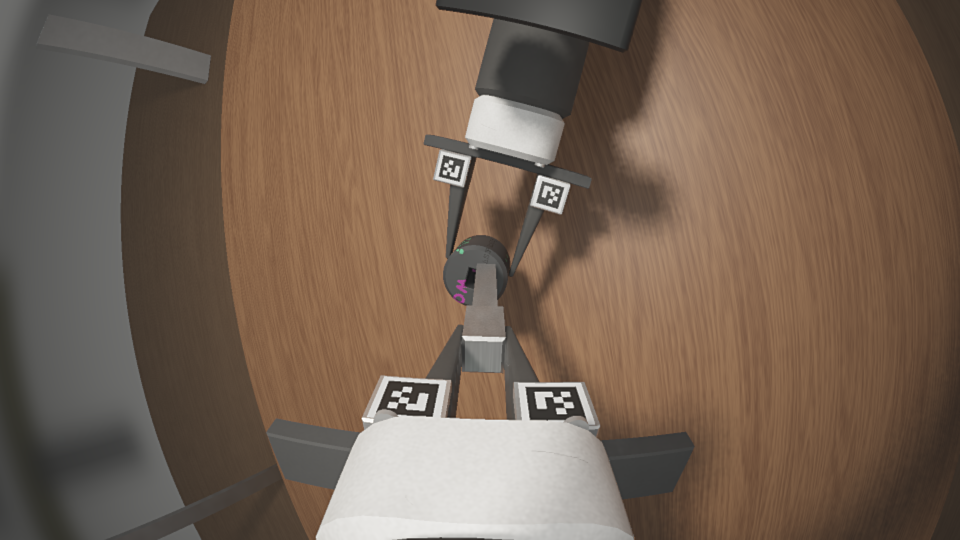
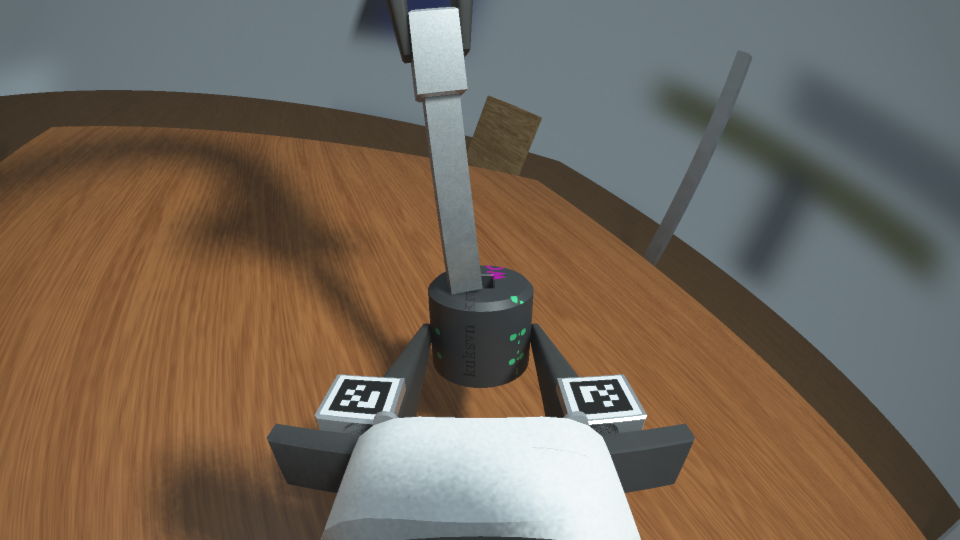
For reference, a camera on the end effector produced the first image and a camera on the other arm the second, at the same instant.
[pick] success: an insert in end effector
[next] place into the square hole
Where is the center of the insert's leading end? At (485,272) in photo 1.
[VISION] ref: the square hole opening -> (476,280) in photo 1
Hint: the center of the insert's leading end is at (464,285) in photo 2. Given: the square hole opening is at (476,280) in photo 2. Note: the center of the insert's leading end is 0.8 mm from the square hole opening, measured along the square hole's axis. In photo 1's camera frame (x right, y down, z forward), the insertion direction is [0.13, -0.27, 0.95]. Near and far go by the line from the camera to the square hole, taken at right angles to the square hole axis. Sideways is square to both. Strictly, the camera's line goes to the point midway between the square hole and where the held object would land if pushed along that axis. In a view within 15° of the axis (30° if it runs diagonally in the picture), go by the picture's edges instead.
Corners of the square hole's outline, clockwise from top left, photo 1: (469,267), (489,273), (483,292), (464,286)
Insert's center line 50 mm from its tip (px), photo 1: (484,312)
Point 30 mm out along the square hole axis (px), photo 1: (467,300)
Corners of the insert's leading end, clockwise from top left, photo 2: (447,283), (476,277), (482,288), (451,294)
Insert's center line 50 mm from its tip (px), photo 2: (443,125)
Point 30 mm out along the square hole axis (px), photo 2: (476,191)
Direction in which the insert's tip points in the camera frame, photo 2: [0.11, 0.93, 0.35]
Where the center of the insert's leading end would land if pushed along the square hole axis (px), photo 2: (464,288)
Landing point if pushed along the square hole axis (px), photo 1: (486,272)
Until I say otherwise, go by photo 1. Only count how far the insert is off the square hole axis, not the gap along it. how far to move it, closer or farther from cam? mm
farther, 6.3 mm
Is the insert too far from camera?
No
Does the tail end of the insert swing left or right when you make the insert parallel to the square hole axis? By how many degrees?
Left, 6°
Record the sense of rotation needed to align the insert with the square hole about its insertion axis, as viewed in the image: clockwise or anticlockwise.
clockwise
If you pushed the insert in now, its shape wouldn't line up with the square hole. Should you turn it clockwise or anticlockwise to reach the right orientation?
Turn it clockwise.
